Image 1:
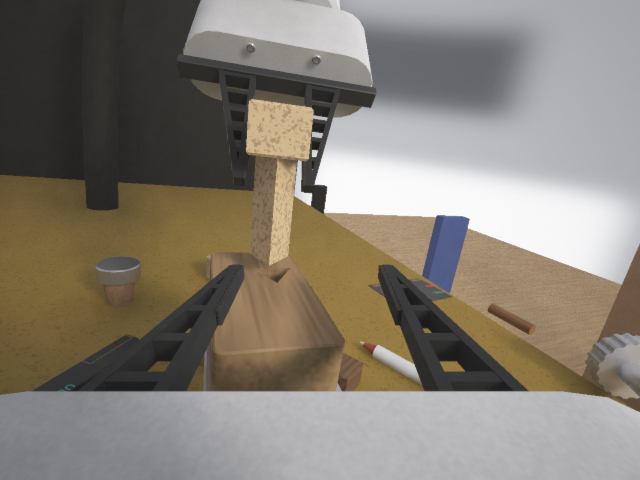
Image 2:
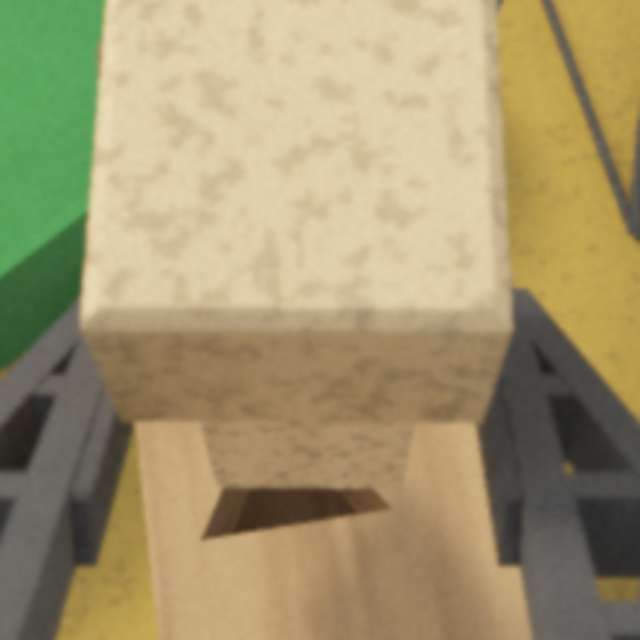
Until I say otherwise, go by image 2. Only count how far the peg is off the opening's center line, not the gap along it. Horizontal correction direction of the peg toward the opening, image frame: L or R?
L

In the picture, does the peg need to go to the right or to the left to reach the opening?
It needs to go to the left.

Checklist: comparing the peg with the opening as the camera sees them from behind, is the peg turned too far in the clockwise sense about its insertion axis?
Yes

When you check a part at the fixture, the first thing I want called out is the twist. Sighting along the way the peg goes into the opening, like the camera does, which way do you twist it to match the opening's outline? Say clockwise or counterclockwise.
counterclockwise

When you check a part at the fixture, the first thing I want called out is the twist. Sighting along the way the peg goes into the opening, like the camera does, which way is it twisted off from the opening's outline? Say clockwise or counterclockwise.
clockwise

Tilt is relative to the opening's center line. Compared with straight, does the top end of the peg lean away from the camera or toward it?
toward

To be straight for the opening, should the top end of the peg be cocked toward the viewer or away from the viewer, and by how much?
Away from the viewer, 3°

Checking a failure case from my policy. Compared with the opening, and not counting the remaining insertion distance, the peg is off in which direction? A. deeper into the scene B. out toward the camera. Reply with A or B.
A

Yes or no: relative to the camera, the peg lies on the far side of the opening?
Yes
